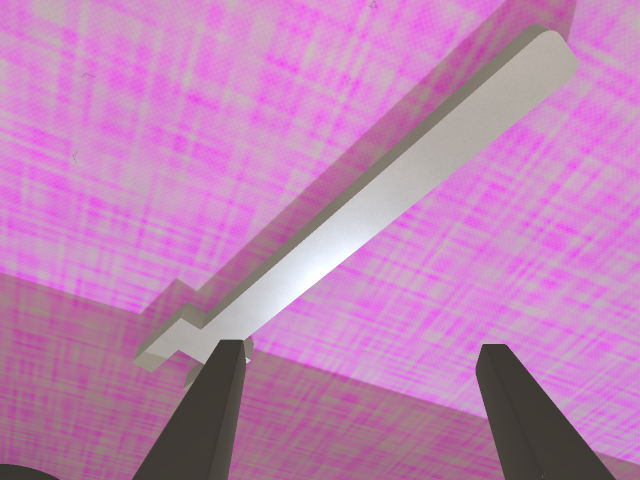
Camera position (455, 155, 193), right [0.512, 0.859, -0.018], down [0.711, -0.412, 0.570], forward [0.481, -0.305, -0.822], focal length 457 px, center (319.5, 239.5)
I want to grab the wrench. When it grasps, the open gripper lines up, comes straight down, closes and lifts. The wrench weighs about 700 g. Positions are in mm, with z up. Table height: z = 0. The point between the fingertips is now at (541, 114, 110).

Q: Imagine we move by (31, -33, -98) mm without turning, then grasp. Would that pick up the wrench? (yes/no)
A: no

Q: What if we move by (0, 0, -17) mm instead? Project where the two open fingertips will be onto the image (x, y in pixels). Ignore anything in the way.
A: (254, 306) and (464, 310)

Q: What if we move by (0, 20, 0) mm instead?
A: (308, 326) and (554, 330)
